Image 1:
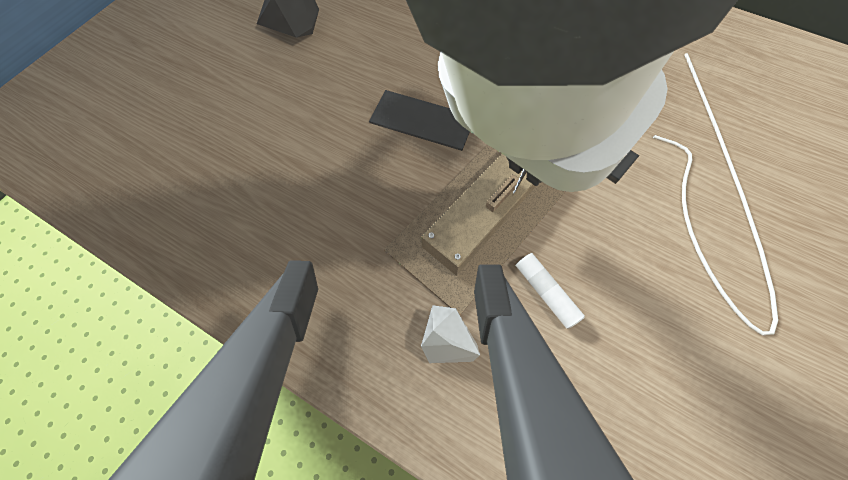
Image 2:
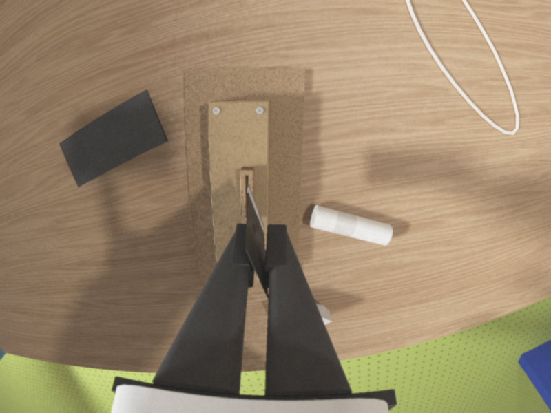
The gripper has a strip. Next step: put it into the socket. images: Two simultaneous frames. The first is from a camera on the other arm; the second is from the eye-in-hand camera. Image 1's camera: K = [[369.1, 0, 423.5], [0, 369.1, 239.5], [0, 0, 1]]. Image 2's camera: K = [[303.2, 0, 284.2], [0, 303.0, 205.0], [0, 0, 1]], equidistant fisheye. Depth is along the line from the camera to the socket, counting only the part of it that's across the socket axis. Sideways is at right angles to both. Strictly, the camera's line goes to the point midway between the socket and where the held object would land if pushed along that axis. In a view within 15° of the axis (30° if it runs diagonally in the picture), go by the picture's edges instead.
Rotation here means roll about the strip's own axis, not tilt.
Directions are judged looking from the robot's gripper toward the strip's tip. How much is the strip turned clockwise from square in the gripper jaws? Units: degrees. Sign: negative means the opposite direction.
-17

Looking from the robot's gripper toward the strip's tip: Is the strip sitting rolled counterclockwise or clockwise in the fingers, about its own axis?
Counterclockwise

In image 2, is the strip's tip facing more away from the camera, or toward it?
Away

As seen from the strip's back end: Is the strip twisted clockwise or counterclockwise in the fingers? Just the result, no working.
Counterclockwise
